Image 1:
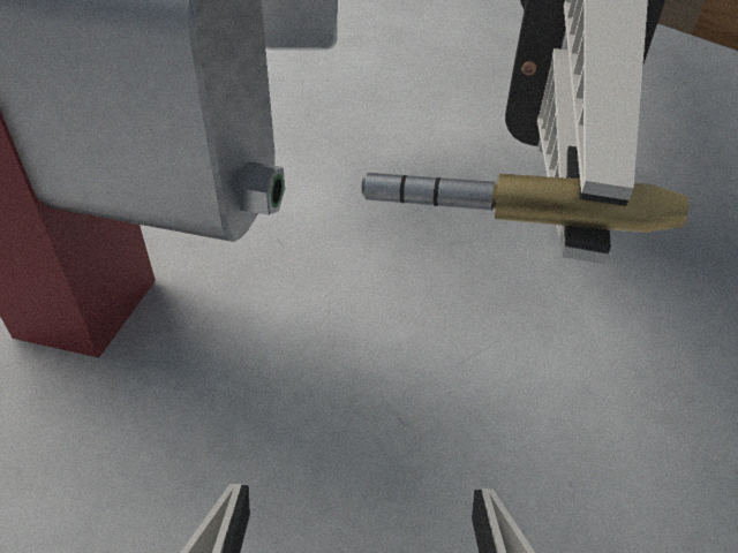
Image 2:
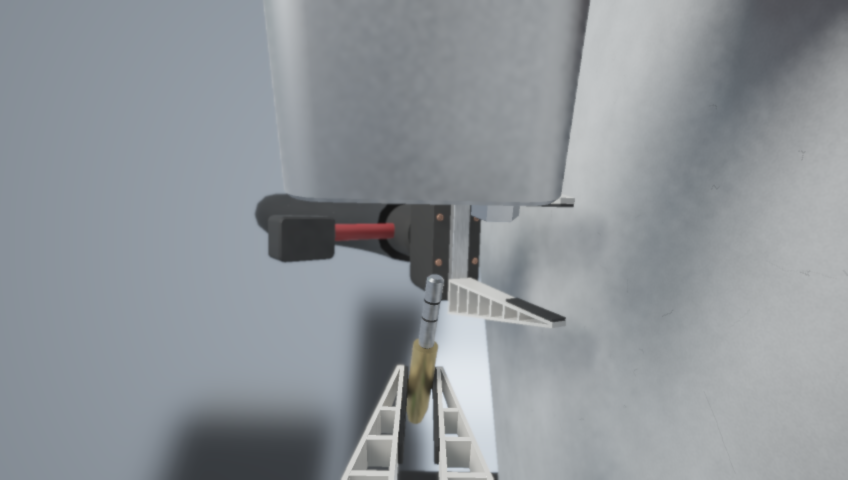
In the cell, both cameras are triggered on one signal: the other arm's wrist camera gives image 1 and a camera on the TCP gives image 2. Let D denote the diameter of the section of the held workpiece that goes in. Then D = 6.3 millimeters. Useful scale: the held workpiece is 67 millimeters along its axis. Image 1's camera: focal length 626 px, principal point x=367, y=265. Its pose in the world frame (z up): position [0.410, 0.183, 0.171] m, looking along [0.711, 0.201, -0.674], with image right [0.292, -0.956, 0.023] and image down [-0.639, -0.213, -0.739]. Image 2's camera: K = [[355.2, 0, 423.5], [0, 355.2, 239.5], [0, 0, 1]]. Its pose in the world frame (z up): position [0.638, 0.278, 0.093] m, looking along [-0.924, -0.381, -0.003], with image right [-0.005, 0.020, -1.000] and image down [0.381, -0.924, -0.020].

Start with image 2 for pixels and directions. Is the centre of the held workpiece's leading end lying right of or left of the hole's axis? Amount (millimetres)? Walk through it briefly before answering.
Tip at x=435, y=277, hole at x=494, y=216
Gap along the axis ≈ 27.4 mm
Pushed straight in, it lands at x=438, y=204
Its miss has a component of 57.0 px left
Scale that way ≈ 3.11 px/mm
Offset = 57.0 / 3.11 = 18.3 mm
Answer: 18.3 mm left

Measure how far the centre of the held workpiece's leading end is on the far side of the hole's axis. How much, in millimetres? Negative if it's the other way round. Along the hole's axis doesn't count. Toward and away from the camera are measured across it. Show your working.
Image 2: tip at x=435, y=277, hole at x=494, y=216
Image 1: tip at x=363, y=186, hole at x=277, y=191
Let g be the gap along the axis, d the offset away from image 2's camera, and s the offset to the right in image 2
s ≈ -18.3 mm
In image 2 it looks 23.7 mm out along the axis: 0.97 g - 0.26 d - 0.02 s = 23.7
In image 1 it looks -4.4 mm across the axis (down is positive): 0.7 d + 0.71 s = -4.4
Solving: g = 27.3 mm, d = 12.3 mm
Answer: 12.3

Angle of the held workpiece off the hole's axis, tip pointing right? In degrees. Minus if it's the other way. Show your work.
Tip at x=435, y=277
50 mm back along its center line: x=420, y=385
If it were straight, that would be at x=432, y=386
The difference has a component of 12.0 px left
At about 2.41 px/mm, that's 12.0 / 2.41 = 5.0 mm
Its rear end leans asin(5.0 / 50) = 6° that way, so its tip points right
Answer: 6

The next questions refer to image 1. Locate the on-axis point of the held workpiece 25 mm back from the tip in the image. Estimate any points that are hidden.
x=474, y=194

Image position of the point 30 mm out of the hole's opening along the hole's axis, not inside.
x=385, y=209

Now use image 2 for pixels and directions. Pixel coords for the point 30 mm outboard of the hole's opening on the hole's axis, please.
x=487, y=303

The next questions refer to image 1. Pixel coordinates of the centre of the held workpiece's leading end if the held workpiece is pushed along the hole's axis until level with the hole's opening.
x=250, y=167

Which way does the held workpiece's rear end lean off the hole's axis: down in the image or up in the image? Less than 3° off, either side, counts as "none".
up

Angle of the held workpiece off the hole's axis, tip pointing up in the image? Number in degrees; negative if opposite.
-4

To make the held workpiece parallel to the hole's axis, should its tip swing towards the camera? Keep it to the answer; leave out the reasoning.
yes

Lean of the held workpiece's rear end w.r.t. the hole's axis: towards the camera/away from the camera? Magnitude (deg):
4° towards
